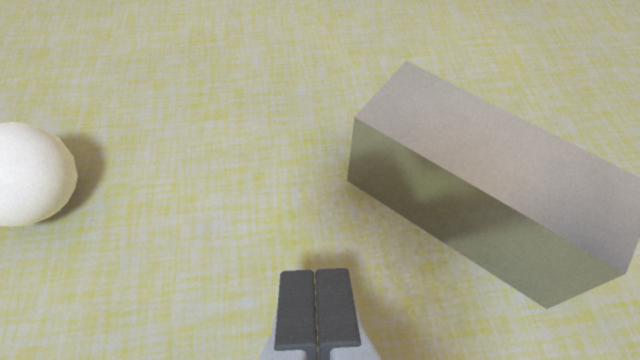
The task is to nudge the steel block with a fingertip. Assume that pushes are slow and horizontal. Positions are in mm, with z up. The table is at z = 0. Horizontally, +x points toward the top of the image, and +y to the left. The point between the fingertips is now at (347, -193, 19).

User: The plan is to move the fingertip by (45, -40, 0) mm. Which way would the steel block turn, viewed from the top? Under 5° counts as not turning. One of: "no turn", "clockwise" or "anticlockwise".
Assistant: clockwise
